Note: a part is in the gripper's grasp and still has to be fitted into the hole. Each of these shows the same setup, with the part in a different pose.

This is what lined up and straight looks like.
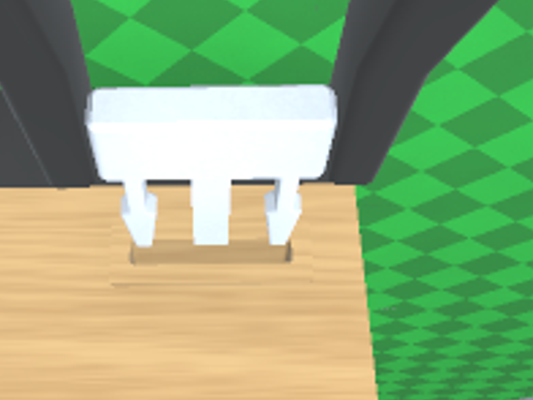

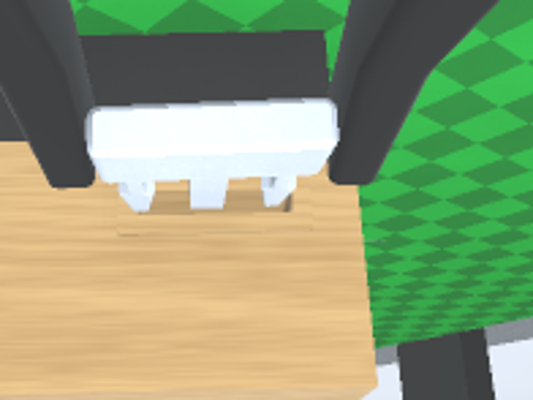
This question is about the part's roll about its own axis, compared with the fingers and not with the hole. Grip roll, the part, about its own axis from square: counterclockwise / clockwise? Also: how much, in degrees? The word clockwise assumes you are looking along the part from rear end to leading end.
counterclockwise, 2 degrees
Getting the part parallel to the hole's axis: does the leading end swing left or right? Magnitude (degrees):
right, 1 degree
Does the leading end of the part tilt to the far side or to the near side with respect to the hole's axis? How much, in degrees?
far side, 9 degrees
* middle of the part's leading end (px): (206, 196)
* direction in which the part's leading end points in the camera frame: [0.00, 0.22, 0.98]

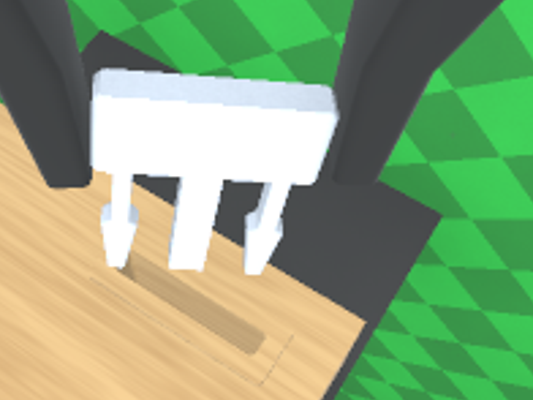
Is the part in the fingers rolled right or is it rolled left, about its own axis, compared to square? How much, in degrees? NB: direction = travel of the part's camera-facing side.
right, 1 degree
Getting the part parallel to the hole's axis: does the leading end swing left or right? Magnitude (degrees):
right, 8 degrees
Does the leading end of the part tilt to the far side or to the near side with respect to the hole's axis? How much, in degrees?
near side, 10 degrees
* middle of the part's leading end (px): (185, 260)
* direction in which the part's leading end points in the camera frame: [-0.11, 0.61, 0.79]
